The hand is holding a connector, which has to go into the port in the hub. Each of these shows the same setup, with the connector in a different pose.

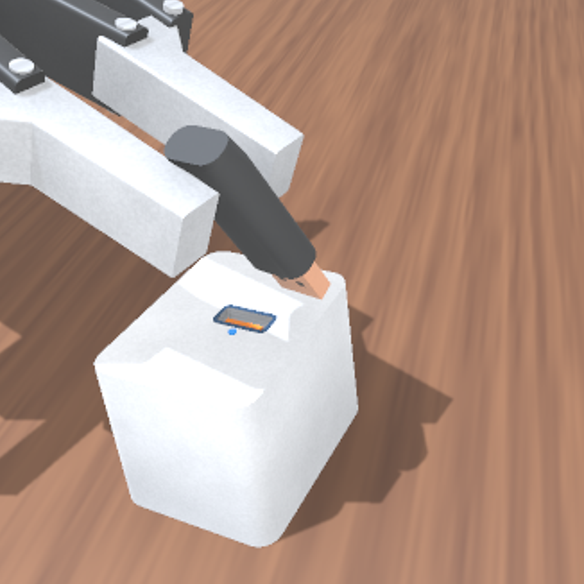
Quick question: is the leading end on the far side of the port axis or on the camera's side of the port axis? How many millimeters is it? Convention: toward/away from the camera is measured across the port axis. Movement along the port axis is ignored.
camera's side, 3.3 mm

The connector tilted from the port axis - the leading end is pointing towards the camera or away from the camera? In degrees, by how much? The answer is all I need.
away, 19°

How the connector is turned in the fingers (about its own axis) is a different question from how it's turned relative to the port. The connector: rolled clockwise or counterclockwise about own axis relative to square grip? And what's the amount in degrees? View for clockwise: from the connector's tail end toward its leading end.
clockwise, 3°

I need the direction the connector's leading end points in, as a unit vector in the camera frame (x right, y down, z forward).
[0.35, 0.61, 0.71]

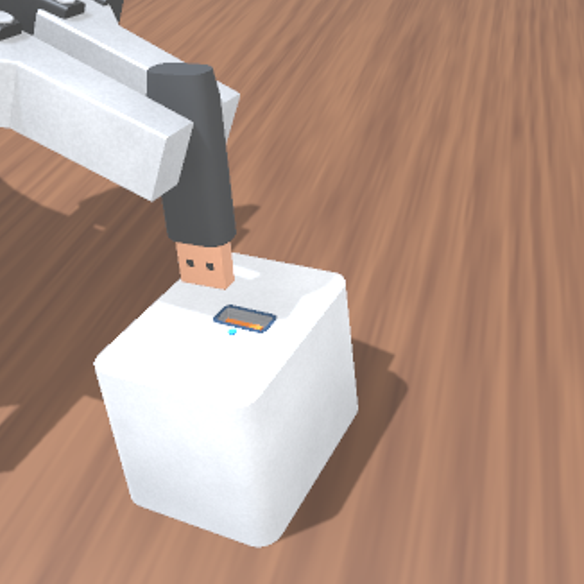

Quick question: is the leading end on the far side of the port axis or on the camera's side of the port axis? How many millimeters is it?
far side, 4.8 mm

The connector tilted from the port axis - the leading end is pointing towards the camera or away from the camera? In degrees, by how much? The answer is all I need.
towards, 3°

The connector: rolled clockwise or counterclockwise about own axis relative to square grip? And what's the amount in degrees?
0°

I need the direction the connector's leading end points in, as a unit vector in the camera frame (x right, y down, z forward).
[0.04, 0.92, 0.38]

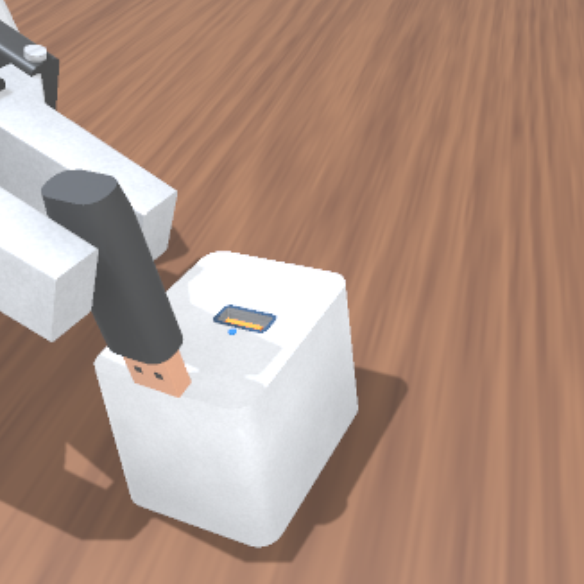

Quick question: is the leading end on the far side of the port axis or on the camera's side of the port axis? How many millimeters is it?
camera's side, 19.6 mm

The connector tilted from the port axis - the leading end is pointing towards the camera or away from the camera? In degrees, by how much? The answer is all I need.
away, 7°

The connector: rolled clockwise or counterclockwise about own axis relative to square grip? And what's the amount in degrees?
0°

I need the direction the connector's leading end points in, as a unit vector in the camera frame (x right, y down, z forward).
[0.14, 0.81, 0.57]

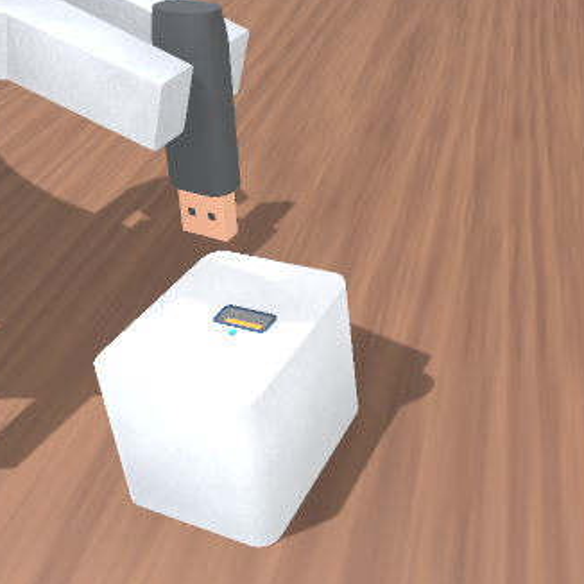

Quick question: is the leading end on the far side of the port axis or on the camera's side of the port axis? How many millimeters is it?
far side, 2.6 mm

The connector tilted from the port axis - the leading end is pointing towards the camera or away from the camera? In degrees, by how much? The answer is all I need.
0°

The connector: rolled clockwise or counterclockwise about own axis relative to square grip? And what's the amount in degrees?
clockwise, 1°

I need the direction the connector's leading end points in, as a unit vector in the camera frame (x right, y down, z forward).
[0.01, 0.90, 0.43]

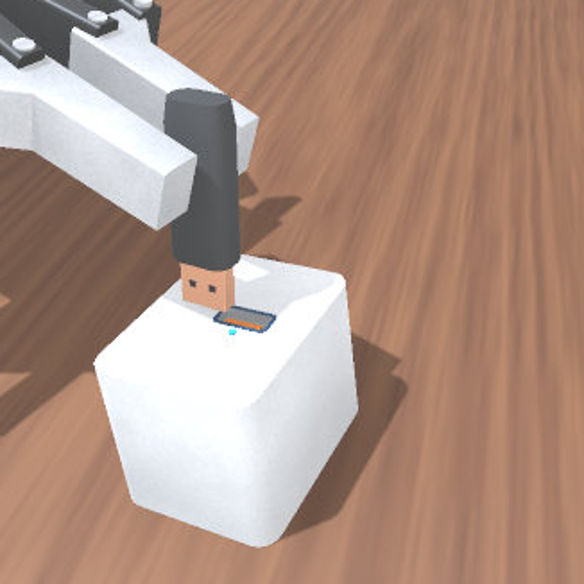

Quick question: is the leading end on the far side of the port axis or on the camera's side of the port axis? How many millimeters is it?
far side, 5.6 mm

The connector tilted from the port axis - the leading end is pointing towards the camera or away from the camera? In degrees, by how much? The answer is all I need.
towards, 1°

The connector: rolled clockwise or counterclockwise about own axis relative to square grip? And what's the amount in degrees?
counterclockwise, 8°

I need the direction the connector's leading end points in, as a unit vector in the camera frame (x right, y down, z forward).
[-0.03, 0.92, 0.40]

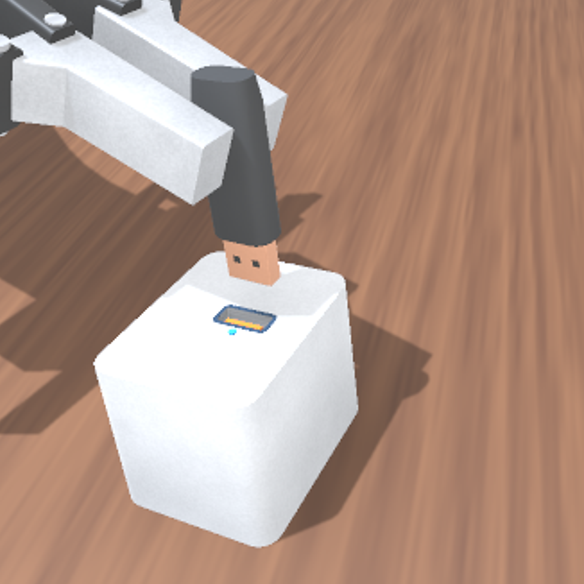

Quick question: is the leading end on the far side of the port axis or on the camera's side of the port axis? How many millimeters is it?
far side, 5.9 mm

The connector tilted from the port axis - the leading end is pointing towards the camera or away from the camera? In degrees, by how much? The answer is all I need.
0°

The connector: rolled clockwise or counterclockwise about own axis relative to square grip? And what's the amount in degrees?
counterclockwise, 3°

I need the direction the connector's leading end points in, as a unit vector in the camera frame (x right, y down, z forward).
[0.07, 0.89, 0.45]

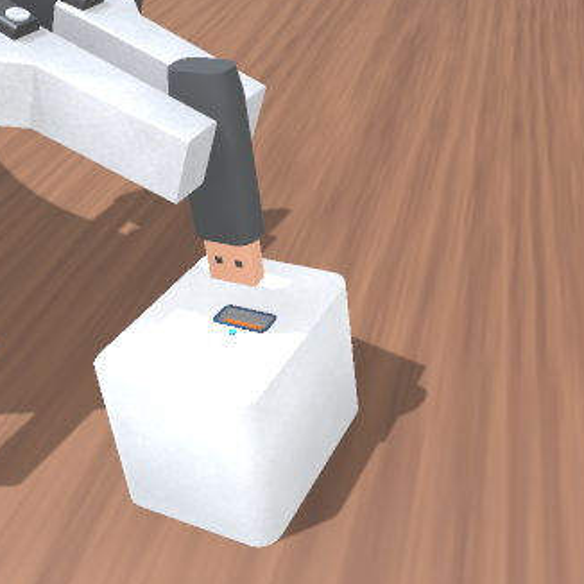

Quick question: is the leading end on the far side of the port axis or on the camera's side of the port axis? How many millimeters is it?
0.0 mm

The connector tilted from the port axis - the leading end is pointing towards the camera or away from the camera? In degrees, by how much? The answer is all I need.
0°

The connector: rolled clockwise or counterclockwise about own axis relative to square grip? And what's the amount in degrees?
0°

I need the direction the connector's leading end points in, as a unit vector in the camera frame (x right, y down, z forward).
[0.07, 0.89, 0.45]

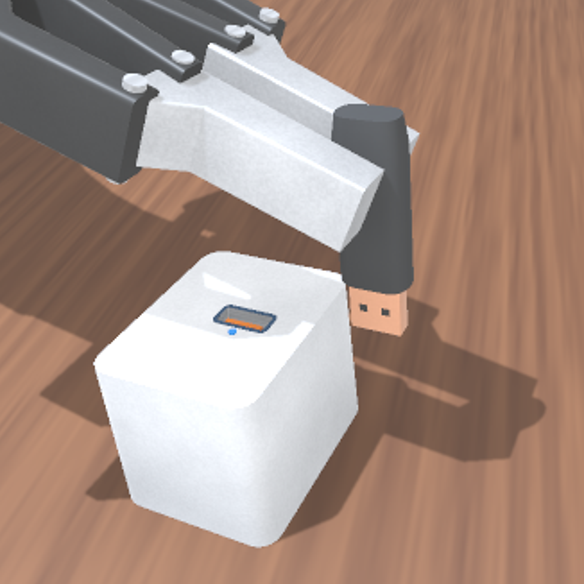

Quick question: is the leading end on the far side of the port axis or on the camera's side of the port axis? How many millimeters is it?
camera's side, 11.4 mm

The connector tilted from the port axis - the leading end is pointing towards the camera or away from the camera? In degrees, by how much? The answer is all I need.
towards, 2°

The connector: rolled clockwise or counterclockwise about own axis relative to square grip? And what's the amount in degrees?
counterclockwise, 1°

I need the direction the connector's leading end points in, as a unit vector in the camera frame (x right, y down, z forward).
[0.05, 0.91, 0.41]
